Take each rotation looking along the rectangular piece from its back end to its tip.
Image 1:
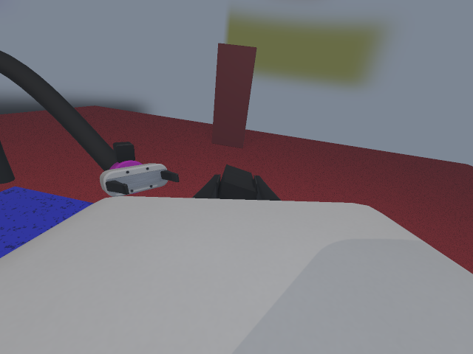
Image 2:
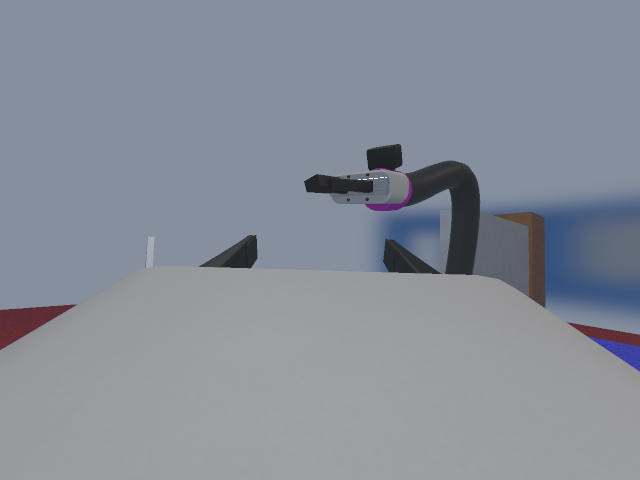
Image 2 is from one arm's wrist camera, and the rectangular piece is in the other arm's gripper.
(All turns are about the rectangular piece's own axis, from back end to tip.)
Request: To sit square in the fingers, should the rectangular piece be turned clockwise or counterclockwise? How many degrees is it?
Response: 18 degrees counterclockwise
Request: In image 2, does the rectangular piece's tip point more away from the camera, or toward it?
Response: toward
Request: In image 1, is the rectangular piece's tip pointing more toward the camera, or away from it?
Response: away
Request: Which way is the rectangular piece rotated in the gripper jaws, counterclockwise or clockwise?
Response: clockwise
